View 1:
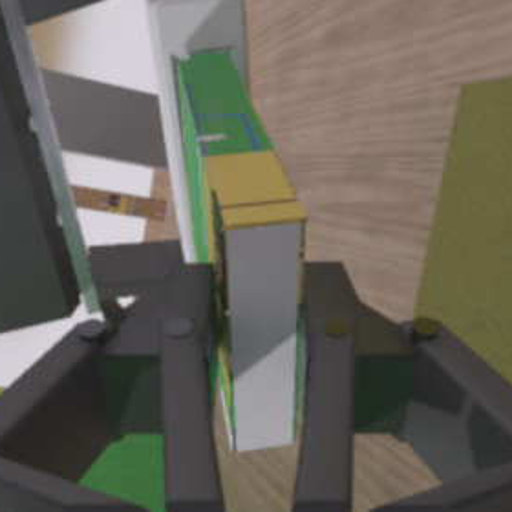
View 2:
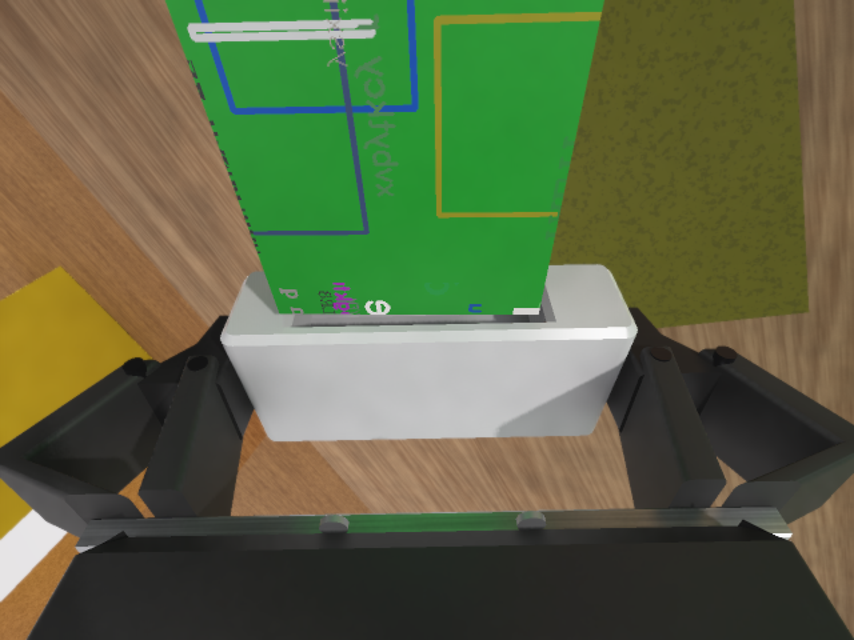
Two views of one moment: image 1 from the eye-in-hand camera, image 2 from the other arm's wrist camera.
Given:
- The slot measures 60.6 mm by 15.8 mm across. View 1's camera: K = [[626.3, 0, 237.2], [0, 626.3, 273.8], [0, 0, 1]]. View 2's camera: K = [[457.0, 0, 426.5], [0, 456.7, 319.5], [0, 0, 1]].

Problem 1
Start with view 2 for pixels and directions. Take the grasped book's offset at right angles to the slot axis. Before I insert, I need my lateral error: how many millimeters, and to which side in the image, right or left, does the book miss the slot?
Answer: 2 mm, left
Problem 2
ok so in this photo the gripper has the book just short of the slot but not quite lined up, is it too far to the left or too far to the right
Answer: too far to the left
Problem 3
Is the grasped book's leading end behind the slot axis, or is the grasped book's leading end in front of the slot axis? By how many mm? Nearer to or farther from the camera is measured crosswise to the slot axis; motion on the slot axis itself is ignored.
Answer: in front, 2 mm
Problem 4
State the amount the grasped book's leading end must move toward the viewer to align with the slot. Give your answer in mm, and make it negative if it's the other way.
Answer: -2
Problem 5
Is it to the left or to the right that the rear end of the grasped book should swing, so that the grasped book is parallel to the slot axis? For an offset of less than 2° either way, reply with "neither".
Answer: neither
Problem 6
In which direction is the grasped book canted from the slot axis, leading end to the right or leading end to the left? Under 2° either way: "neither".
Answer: neither
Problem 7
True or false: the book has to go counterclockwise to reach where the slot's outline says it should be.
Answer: True.
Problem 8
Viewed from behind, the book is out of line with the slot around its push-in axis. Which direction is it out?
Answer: Clockwise
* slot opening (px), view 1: (213,150)
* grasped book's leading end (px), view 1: (208,149)
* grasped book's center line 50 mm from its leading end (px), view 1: (232,236)
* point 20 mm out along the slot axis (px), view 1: (222,181)
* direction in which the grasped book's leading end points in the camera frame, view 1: [-0.16, -0.59, 0.79]
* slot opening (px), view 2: (418,297)
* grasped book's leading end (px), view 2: (409,293)
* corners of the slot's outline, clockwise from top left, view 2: (302,279), (535,274), (547,317), (289,322)
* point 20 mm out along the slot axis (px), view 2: (415,228)
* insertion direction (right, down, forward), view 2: [0.02, 0.71, 0.70]
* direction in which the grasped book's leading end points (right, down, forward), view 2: [0.03, 0.70, 0.72]
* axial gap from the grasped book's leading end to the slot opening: 3 mm
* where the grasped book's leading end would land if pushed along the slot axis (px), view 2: (409,302)
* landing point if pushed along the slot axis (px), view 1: (207,145)
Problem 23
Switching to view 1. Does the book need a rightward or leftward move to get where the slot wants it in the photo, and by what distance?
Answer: Rightward, 1 mm
